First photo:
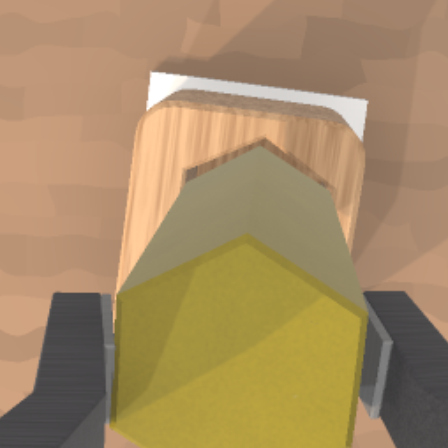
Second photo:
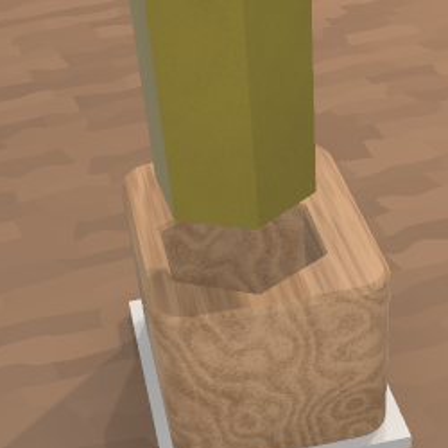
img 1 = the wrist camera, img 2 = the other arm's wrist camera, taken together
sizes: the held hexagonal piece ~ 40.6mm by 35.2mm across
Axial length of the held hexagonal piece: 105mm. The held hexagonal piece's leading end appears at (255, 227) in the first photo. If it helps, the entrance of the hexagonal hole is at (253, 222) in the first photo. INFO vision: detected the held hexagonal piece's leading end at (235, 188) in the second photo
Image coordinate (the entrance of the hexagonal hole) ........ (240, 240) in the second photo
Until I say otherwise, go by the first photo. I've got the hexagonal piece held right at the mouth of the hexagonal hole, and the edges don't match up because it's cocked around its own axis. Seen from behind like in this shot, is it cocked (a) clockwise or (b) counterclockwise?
b

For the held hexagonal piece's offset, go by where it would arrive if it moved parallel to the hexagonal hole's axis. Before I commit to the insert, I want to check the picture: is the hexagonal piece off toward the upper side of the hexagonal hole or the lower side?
It's off toward the upper side in the picture.

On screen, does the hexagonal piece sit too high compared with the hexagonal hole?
Yes

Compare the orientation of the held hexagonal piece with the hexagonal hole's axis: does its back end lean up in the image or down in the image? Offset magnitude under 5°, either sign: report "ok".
ok
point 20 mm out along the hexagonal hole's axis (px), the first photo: (251, 239)
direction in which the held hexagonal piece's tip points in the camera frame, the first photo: [0.24, -0.11, 0.96]
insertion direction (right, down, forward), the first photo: [0.24, -0.11, 0.96]
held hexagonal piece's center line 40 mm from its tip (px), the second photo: (221, 28)
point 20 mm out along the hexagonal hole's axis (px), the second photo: (234, 172)
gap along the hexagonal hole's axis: 17.1 mm
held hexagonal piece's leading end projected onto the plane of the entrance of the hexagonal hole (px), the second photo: (240, 246)
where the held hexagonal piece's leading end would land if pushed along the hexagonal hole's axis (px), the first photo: (256, 214)
